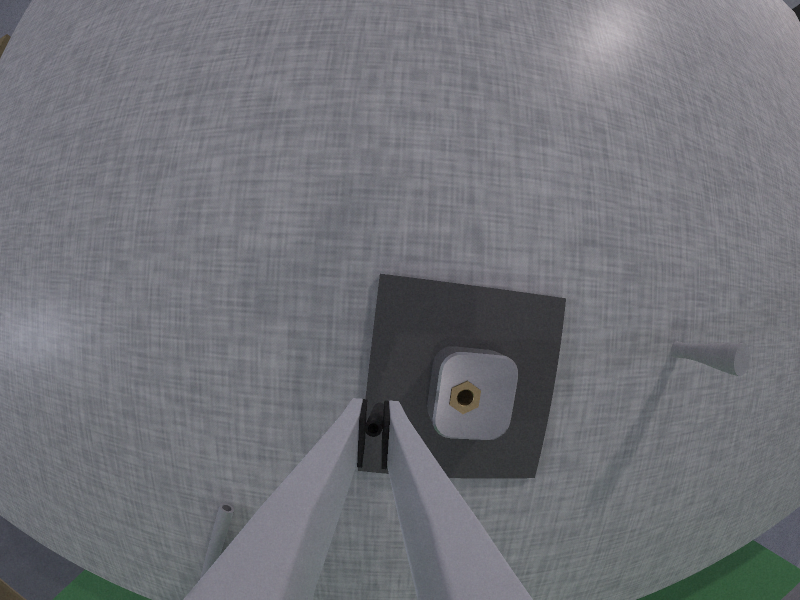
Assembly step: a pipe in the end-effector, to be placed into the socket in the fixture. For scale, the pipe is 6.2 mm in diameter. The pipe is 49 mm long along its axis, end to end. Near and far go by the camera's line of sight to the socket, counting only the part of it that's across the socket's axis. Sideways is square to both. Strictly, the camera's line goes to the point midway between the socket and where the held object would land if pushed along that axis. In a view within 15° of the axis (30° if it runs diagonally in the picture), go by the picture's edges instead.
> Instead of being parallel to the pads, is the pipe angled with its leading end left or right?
right
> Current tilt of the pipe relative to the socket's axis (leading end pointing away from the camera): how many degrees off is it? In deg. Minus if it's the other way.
9
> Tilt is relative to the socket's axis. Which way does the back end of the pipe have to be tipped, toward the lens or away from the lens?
Away from the lens
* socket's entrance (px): (465,397)
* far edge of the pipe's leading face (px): (382,414)
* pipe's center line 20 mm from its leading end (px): (377,415)
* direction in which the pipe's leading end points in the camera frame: [-0.01, 0.16, 0.99]
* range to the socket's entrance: 19.0 cm
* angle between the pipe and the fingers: 9°
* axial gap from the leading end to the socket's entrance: 9 mm
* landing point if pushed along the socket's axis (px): (379,403)
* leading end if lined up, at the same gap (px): (469,402)
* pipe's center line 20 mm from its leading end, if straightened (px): (379,422)
